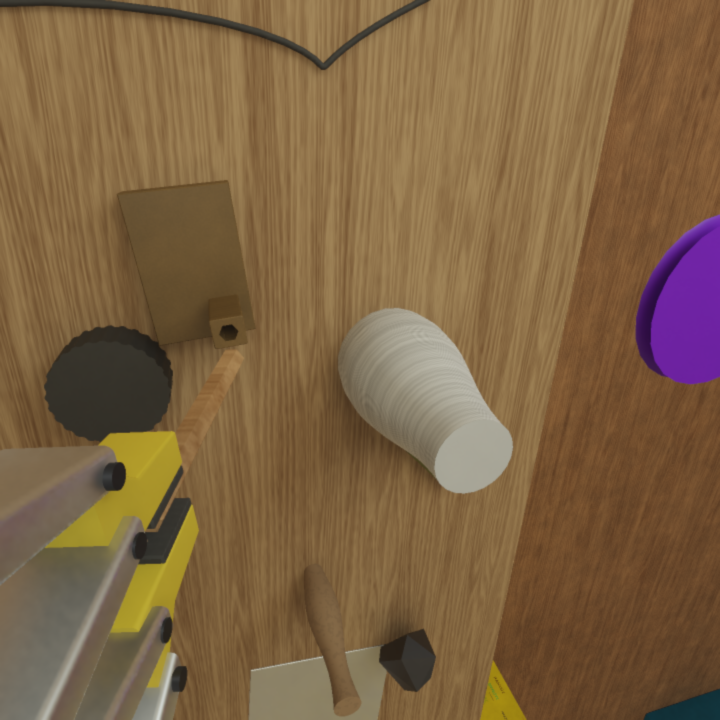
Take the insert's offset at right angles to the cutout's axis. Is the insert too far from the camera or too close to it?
Too close to the camera, by 6.4 mm.
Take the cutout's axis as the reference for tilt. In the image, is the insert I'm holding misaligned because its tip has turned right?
Yes
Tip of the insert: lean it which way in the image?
Left
